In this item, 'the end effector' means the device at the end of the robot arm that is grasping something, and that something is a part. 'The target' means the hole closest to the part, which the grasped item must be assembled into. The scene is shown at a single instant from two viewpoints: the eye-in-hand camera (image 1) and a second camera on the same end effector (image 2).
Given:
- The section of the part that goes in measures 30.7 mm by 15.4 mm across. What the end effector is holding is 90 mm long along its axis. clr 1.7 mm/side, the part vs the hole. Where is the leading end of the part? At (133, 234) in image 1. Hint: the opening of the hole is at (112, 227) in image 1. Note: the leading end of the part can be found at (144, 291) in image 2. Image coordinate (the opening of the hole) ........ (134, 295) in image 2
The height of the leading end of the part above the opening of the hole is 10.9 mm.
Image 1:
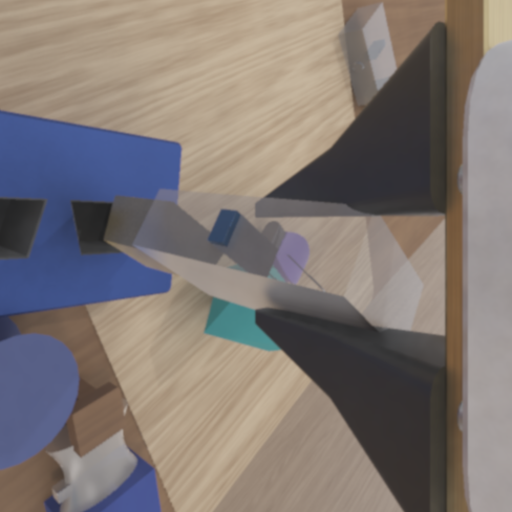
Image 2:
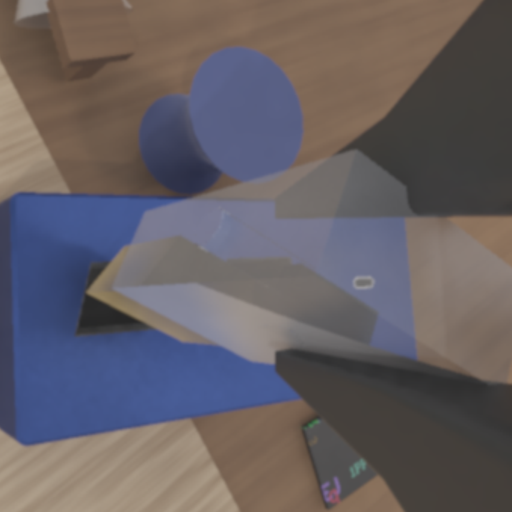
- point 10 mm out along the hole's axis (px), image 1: (127, 231)
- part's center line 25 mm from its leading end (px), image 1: (180, 244)
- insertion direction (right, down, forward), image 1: [-0.69, -0.11, 0.72]
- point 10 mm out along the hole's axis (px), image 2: (150, 295)
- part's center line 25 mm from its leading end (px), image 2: (193, 289)
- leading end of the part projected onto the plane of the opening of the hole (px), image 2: (127, 292)
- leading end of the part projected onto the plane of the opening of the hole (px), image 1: (116, 230)
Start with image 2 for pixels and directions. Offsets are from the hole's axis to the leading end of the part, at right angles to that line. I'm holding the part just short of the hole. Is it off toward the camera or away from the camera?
It's off toward the camera.
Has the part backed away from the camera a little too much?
No
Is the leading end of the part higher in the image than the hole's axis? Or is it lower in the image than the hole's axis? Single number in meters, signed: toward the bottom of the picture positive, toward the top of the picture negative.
-0.0012
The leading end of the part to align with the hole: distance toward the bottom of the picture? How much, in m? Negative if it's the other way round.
0.0012
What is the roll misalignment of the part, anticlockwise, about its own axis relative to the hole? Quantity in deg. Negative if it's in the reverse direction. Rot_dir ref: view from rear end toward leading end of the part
-28
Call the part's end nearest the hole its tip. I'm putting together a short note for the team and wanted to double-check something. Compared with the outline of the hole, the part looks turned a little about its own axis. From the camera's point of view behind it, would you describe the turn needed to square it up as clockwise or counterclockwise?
Counterclockwise
